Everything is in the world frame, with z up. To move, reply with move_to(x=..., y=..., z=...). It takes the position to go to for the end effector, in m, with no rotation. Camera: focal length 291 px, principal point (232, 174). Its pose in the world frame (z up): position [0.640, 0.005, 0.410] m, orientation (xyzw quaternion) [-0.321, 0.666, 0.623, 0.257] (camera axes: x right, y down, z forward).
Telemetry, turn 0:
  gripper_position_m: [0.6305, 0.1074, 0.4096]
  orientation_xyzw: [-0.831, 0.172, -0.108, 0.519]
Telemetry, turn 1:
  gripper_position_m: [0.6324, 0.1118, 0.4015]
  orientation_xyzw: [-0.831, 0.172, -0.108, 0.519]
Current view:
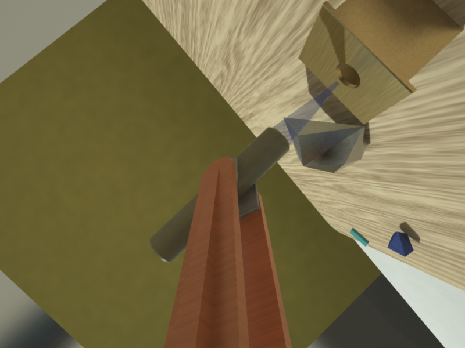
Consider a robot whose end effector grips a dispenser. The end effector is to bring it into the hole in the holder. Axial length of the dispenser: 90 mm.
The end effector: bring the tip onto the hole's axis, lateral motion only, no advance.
move_to(x=0.6318, y=0.1102, z=0.4015)
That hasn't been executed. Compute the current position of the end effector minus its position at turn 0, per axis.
[0.0019, 0.0044, -0.0081]
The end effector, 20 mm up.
move_to(x=0.6324, y=0.1118, z=0.4215)
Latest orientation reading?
[-0.831, 0.172, -0.108, 0.519]
